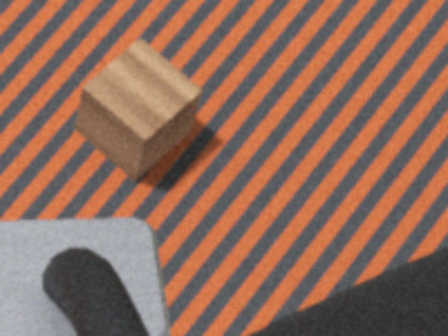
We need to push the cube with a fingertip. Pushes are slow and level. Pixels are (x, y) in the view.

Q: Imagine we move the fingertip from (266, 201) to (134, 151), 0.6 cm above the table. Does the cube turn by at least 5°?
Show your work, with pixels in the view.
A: In the view, it goes mostly left.
The center of mass is at (137, 109). Projected to the push's height, it's at (134, 122).
The push's line passes below the center of mass.
Pushing left, below the center of mass, turns it clockwise.
Answer: Yes
